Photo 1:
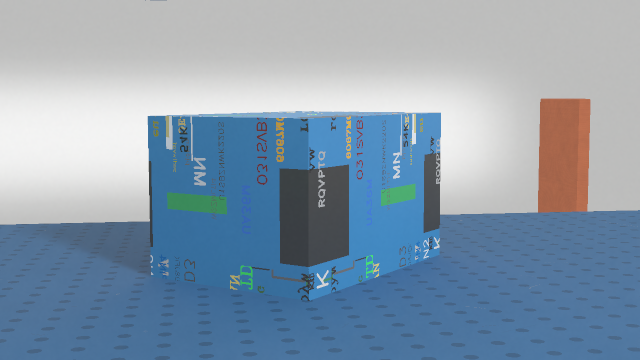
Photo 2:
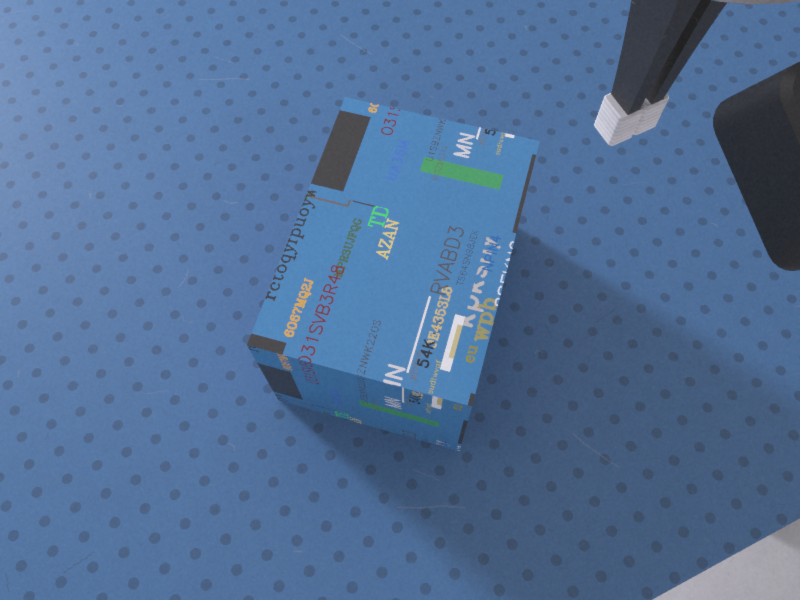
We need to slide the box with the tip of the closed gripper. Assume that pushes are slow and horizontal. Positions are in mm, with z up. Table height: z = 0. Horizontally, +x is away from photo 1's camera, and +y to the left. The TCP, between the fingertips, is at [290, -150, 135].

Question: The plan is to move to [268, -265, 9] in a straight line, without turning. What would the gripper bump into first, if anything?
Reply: The box
